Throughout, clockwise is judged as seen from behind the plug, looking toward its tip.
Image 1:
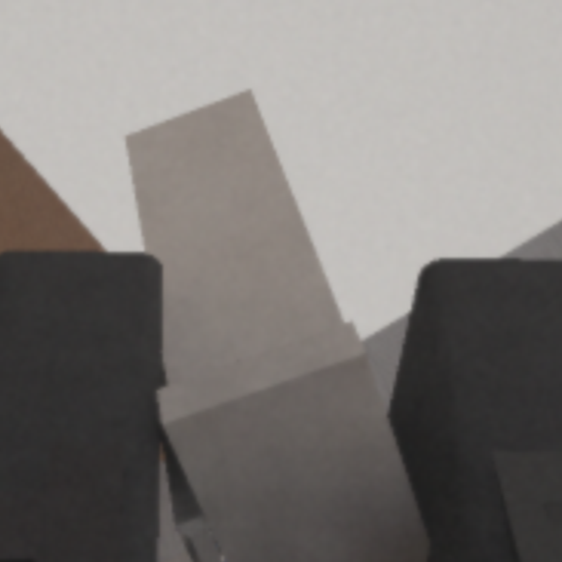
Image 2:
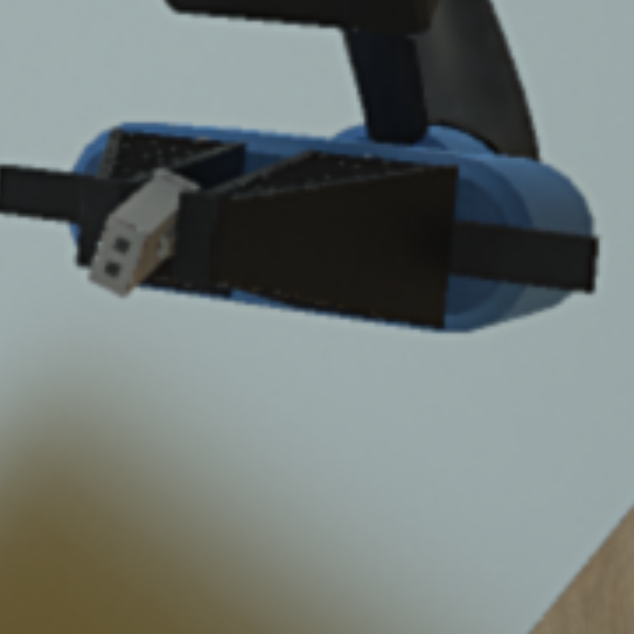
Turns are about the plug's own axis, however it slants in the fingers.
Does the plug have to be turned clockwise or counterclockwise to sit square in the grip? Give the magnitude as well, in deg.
clockwise, 21°
